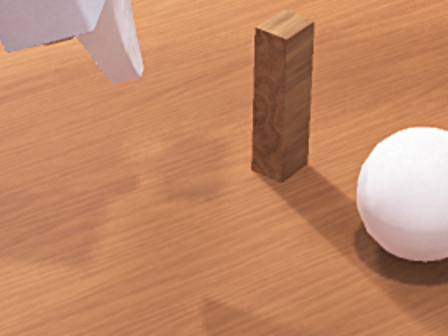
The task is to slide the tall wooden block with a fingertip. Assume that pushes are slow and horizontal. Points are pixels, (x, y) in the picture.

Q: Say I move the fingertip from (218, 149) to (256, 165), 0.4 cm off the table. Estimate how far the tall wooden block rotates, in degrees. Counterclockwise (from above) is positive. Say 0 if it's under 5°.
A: 28
